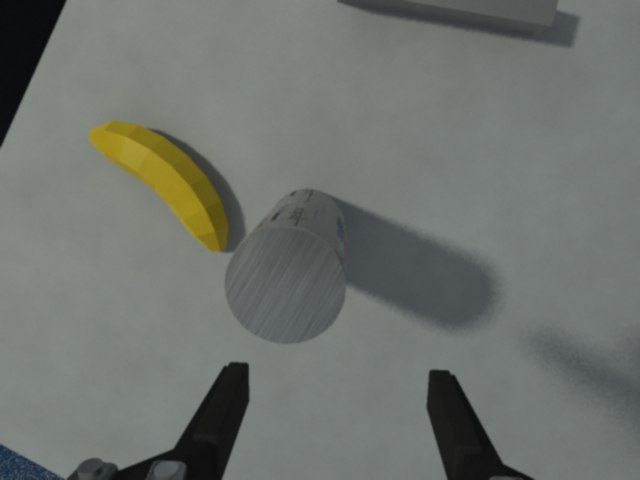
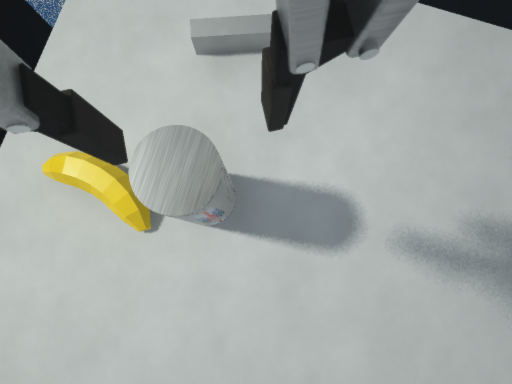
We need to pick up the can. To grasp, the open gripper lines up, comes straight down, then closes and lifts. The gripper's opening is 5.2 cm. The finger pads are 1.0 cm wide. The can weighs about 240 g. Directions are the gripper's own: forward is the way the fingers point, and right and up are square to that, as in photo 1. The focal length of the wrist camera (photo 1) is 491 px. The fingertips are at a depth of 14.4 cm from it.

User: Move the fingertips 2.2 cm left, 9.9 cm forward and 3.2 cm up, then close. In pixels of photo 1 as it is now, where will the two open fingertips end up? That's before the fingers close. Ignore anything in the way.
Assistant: (241, 215) and (350, 218)

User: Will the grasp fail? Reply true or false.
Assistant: true

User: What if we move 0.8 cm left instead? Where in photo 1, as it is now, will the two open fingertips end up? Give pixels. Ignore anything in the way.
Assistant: (221, 381) and (398, 388)

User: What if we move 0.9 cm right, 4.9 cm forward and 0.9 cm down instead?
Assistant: (294, 340) and (427, 344)

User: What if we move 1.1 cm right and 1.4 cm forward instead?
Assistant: (292, 361) and (455, 367)

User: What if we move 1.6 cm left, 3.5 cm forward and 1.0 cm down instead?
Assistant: (226, 358) and (366, 363)

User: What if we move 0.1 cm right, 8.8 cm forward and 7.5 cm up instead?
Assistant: (286, 123) and (406, 125)

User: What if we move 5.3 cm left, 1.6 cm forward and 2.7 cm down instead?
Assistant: (107, 424) and (257, 430)

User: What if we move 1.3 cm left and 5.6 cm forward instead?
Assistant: (242, 311) and (371, 315)
